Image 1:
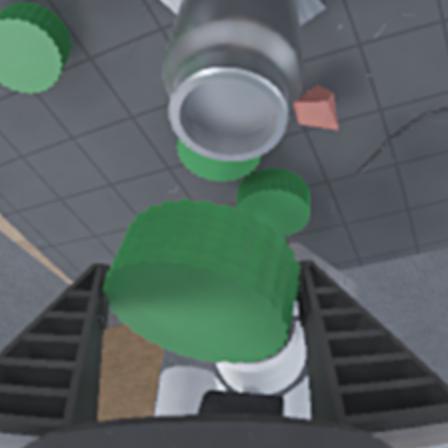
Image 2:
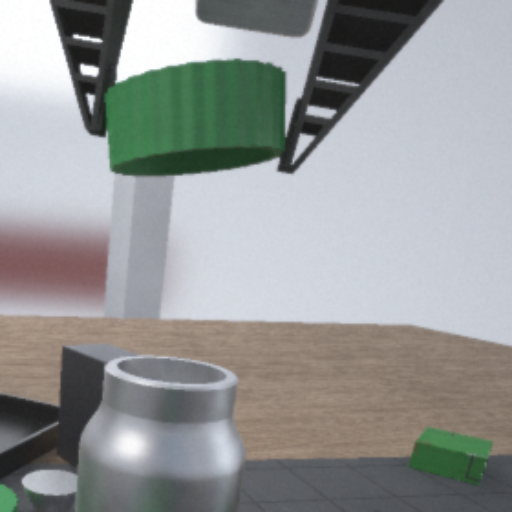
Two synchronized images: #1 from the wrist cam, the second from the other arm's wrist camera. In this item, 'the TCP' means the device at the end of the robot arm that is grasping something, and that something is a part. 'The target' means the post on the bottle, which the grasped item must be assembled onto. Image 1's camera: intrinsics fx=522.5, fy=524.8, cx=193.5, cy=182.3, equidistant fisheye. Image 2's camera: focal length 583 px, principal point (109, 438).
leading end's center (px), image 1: (211, 261)
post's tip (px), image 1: (228, 119)
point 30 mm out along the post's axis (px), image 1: (220, 183)
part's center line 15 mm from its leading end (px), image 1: (196, 308)
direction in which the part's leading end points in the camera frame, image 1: [0.27, -0.70, 0.66]
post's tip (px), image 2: (171, 369)
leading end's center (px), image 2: (195, 162)
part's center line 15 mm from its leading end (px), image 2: (193, 102)
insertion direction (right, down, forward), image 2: [-0.08, 0.94, 0.34]
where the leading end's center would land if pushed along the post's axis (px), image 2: (171, 369)
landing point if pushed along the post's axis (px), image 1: (228, 118)
